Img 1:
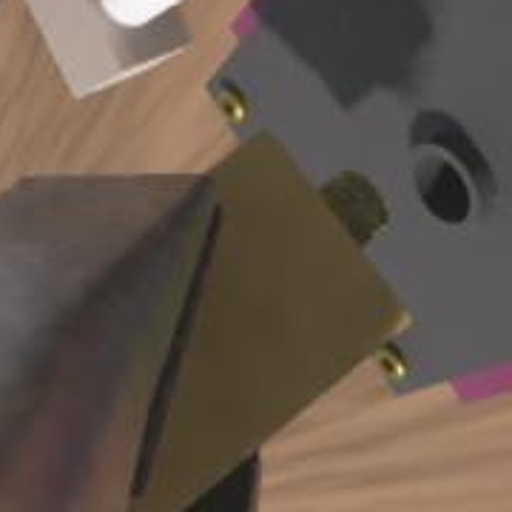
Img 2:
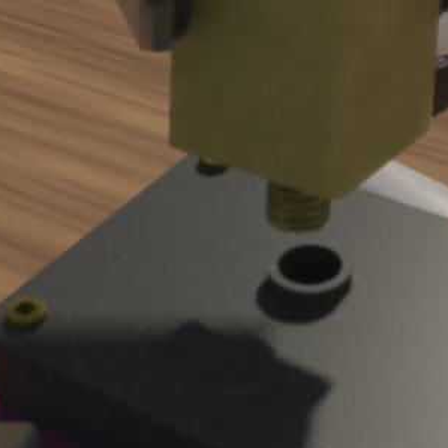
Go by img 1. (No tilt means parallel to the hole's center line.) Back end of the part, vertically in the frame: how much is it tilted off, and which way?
6°, down
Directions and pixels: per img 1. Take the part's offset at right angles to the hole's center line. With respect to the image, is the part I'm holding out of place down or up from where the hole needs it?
up
